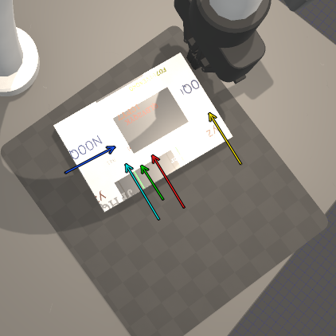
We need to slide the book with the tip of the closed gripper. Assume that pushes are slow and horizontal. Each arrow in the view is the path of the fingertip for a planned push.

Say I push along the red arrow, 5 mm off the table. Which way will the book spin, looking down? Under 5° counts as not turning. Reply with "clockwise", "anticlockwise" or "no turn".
no turn

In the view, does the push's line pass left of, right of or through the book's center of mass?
Through it

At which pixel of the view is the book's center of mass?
[142, 132]

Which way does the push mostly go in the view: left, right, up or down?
up

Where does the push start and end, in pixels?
From [183, 207] to [152, 155]
